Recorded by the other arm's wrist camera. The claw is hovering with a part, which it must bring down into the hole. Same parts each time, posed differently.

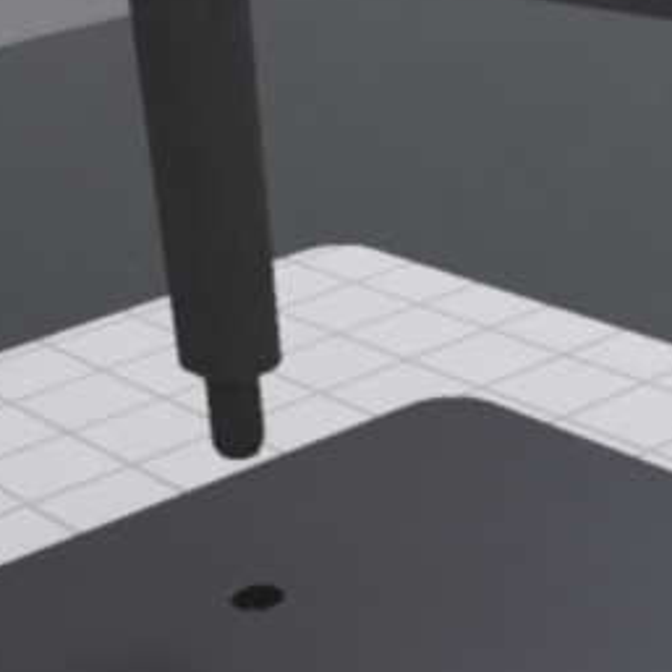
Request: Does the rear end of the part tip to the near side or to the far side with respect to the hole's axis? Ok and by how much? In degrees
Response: 0 degrees
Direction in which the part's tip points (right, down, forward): [0.09, 0.86, 0.51]

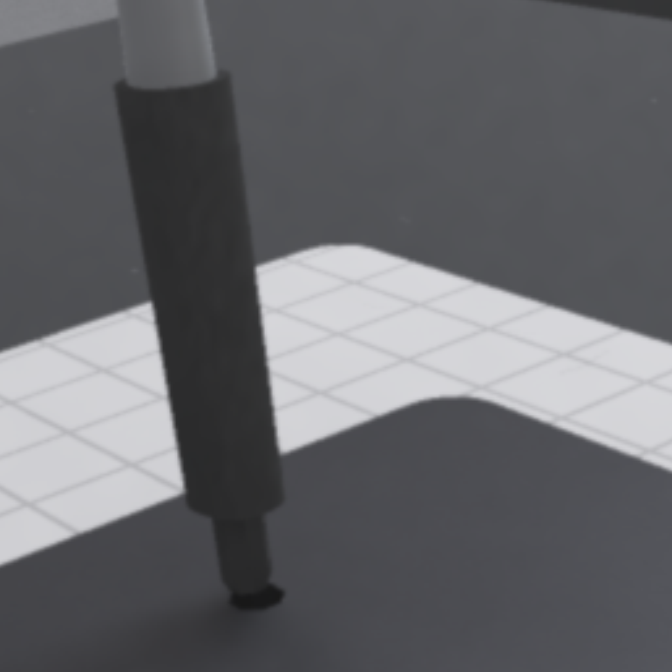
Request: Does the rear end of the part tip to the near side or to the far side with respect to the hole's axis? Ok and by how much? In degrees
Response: Far side, 4 degrees
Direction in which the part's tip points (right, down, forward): [0.12, 0.88, 0.45]

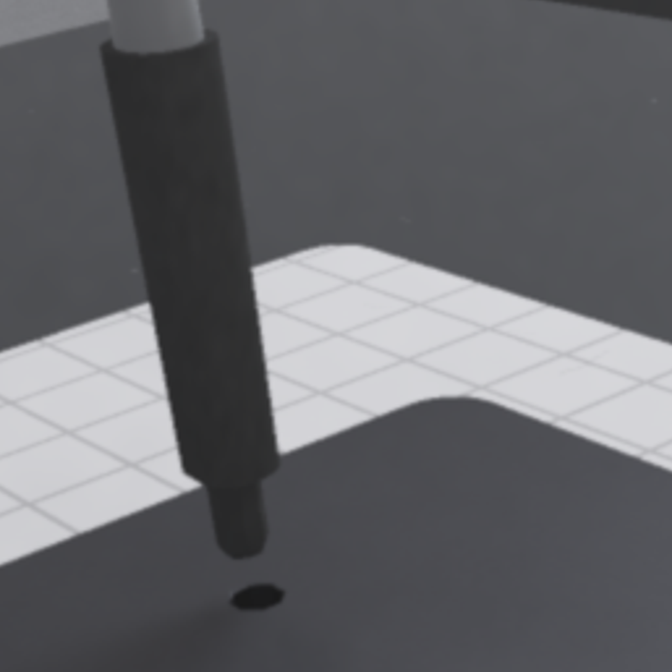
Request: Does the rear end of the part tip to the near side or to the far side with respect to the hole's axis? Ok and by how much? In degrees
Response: 0 degrees
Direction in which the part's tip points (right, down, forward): [0.13, 0.85, 0.51]

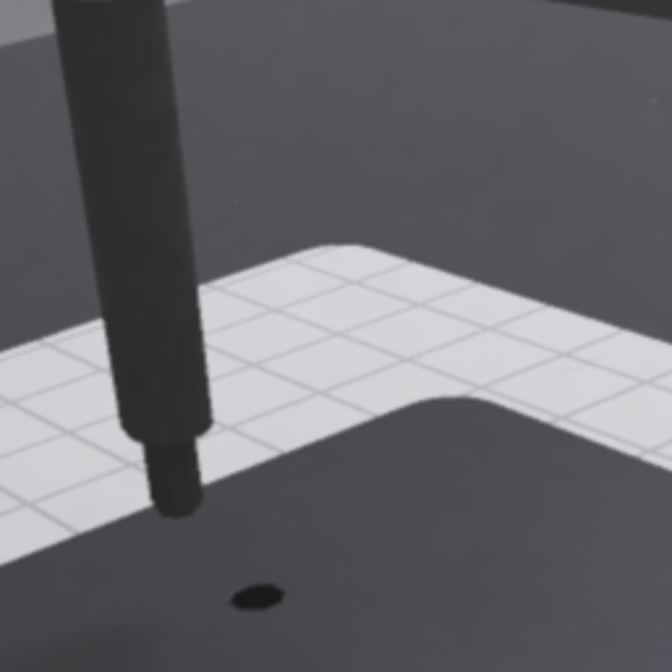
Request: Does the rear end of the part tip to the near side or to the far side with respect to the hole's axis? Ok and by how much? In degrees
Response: Near side, 1 degree
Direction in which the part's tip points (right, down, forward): [0.09, 0.85, 0.52]

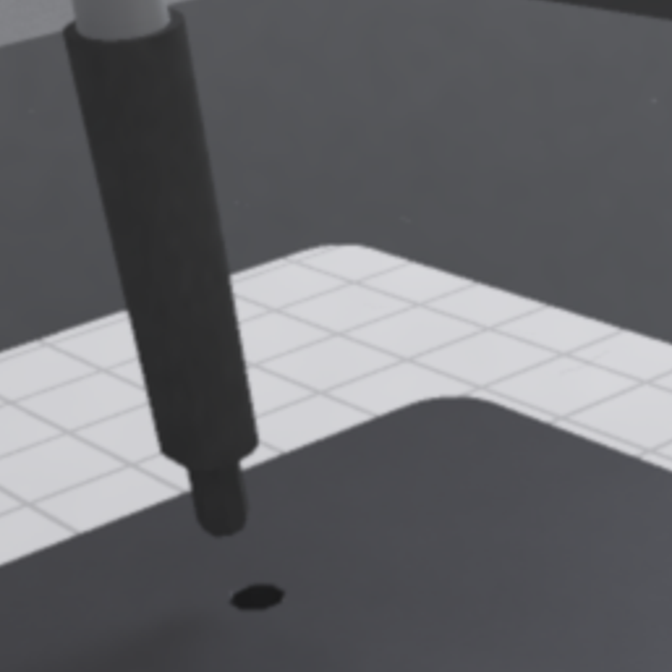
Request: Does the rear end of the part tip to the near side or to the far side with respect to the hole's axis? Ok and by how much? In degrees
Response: Near side, 5 degrees
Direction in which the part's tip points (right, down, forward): [0.15, 0.80, 0.57]

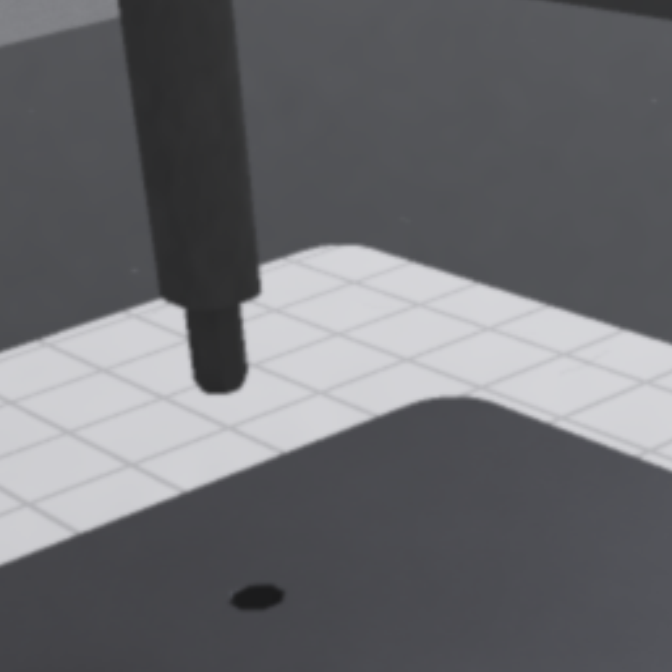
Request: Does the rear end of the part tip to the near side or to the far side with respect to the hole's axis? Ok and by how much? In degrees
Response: Far side, 3 degrees
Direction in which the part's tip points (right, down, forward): [0.10, 0.88, 0.46]

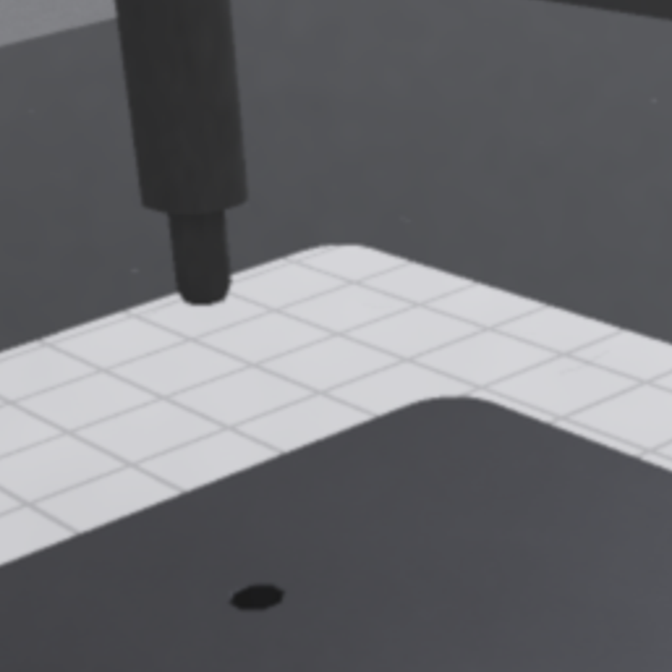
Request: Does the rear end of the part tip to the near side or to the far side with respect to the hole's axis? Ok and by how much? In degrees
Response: Far side, 4 degrees
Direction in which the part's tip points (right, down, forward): [0.09, 0.89, 0.45]

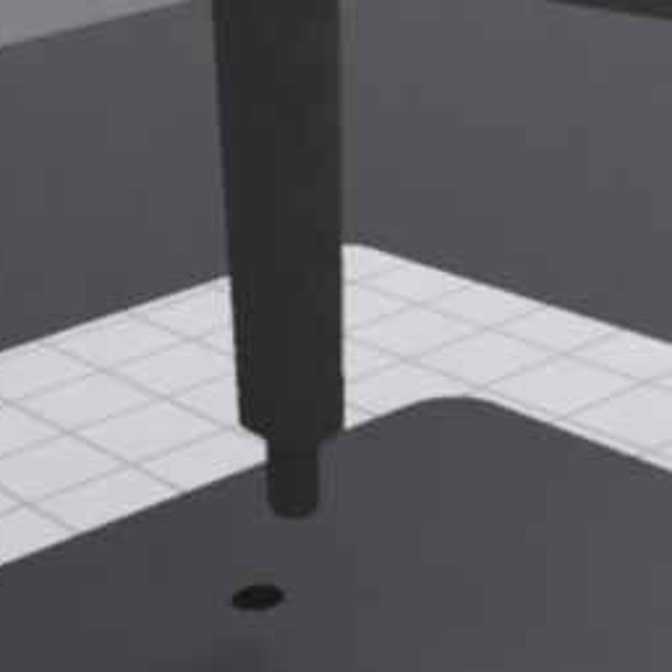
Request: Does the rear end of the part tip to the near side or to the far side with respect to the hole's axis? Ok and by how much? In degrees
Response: Near side, 3 degrees
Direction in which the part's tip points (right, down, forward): [0.03, 0.83, 0.55]
